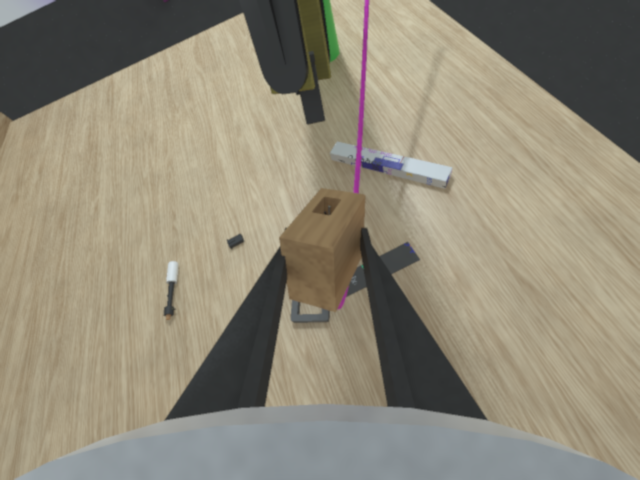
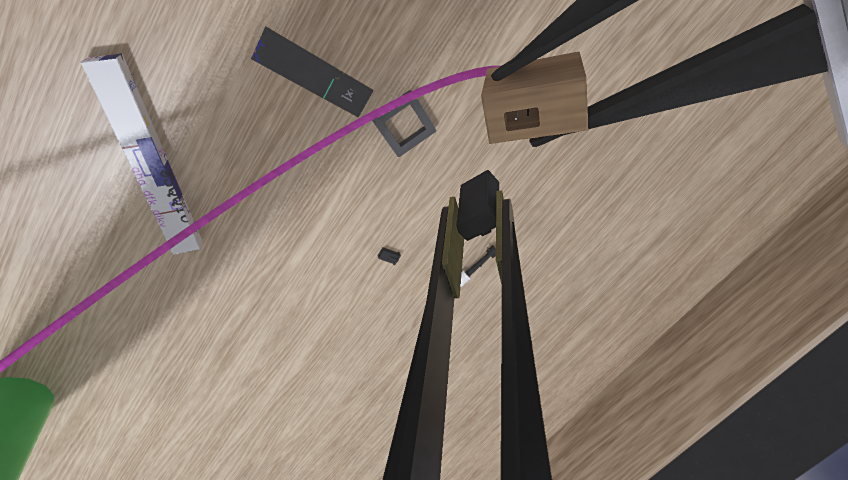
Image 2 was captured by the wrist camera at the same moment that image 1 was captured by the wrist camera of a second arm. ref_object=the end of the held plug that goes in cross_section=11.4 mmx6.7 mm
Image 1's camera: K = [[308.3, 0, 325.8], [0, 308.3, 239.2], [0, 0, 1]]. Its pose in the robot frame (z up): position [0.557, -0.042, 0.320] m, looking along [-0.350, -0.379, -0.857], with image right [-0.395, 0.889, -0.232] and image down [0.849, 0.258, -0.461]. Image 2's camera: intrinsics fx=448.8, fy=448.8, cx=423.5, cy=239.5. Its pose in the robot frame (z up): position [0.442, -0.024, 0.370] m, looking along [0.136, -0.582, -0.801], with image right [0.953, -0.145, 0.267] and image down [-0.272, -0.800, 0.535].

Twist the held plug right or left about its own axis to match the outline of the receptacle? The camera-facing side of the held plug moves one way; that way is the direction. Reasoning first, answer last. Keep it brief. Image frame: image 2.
Across its tip, its midline runs from (465, 191) to (494, 175)
Matched to the receptacle, that would run from (462, 185) to (497, 181)
So it's rolled about 25° left
Answer: right

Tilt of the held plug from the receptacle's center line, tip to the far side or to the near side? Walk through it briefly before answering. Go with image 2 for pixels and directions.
Tip at (479, 183)
10 mm back along its center line: (478, 203)
If it were straight, that would be at (476, 200)
The difference has a component of 3.5 px to the far side
At about 2.68 px/mm, that's 3.5 / 2.68 = 1.3 mm
Its tail end leans asin(1.3 / 10) = 7° that way, so its tip points to the near side
Answer: near side

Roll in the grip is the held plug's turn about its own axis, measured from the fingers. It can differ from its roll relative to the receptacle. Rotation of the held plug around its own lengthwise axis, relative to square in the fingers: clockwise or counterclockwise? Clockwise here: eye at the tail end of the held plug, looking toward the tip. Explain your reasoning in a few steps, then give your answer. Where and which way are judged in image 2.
Across its tip, its midline runs from (465, 191) to (494, 175)
Square in the fingers, that would run from (462, 185) to (497, 181)
So it's rolled about 25° counterclockwise
Answer: counterclockwise

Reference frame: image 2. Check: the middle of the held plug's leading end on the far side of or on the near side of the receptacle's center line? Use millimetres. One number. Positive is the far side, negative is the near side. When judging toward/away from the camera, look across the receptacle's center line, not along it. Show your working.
Image 2: tip at (479, 183), receptacle at (521, 119)
Image 1: tip at (315, 119), receptacle at (326, 205)
Let g be the gap along the axis, d the offset away from image 2's camera, and s the offset to the right in image 2
s ≈ -11.5 mm
In image 2 it looks 20.2 mm out along the axis: 0.39 g + 0.92 d + 0.08 s = 20.2
In image 1 it looks 30.6 mm out along the axis: 0.86 g + 0.31 d - 0.41 s = 30.6
Solving: g = 25.8 mm, d = 12.0 mm
Answer: 12.0

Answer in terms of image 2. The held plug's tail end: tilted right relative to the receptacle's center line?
yes
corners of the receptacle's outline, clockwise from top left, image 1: (323, 196), (341, 199), (330, 215), (311, 212)
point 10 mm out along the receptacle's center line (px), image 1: (325, 180)
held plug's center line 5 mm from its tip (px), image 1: (312, 104)
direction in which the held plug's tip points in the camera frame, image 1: [0.19, 0.80, 0.57]
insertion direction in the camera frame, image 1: [0.04, 0.80, 0.60]
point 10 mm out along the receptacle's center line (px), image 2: (521, 131)
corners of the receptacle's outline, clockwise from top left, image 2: (503, 112), (538, 107), (540, 126), (506, 131)
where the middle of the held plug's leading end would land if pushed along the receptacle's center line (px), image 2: (486, 147)
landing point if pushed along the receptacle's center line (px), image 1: (319, 185)
